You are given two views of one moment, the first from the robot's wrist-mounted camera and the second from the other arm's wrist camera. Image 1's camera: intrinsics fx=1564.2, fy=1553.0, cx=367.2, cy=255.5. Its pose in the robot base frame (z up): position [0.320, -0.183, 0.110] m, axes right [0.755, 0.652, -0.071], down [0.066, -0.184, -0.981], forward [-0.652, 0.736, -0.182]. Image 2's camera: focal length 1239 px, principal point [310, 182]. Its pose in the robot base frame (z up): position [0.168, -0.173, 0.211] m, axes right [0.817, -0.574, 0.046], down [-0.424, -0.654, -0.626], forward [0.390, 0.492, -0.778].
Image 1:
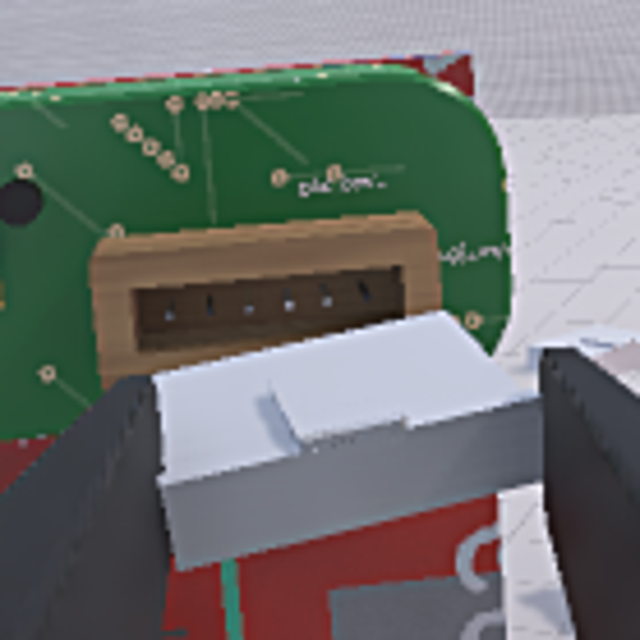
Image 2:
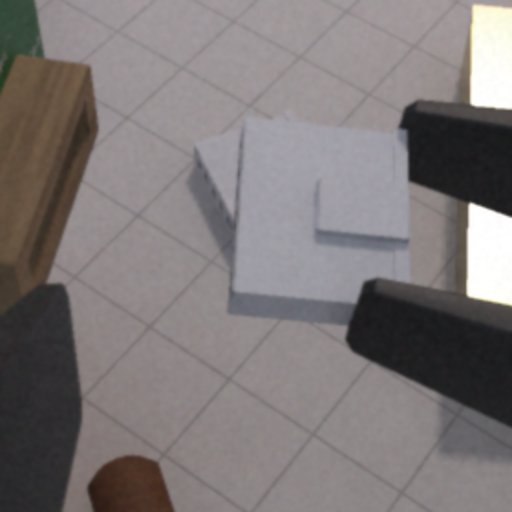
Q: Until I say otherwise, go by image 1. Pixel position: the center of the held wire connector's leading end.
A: [300, 376]

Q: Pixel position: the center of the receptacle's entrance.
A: [269, 309]

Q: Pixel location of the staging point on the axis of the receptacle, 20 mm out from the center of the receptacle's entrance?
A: [277, 354]

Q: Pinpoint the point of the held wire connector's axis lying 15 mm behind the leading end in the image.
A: [336, 439]

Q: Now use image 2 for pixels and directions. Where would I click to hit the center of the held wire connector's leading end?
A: [235, 212]

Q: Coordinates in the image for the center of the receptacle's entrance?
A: [61, 191]

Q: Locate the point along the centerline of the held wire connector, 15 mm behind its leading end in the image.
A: [342, 223]

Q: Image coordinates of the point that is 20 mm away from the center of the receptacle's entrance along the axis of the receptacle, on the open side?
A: [203, 212]

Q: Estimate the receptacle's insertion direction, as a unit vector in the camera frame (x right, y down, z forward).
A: [-0.99, -0.14, 0.06]

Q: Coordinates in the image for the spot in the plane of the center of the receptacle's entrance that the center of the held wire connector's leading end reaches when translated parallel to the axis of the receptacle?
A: [65, 187]

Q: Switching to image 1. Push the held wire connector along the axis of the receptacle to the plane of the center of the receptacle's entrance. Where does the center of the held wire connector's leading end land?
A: [287, 319]

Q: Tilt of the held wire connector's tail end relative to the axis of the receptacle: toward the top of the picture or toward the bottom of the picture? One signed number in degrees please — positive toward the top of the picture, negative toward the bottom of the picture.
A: -6

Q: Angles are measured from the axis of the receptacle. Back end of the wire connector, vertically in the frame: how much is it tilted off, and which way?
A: 6°, down

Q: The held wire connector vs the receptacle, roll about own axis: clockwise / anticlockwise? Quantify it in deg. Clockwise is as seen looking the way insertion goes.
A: 5° anticlockwise

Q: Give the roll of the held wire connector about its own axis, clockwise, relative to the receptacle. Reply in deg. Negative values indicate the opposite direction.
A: -5

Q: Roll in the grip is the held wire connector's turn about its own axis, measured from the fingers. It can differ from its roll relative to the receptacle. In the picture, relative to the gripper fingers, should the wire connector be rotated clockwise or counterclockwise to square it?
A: It should be rotated clockwise.

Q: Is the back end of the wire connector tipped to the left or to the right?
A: right

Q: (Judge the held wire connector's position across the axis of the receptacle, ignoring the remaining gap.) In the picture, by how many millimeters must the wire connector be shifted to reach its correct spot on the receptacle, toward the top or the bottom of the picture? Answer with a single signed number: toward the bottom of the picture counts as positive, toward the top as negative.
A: -1.1 mm

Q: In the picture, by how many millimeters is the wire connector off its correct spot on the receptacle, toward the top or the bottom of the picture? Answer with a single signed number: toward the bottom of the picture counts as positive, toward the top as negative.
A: +1.1 mm
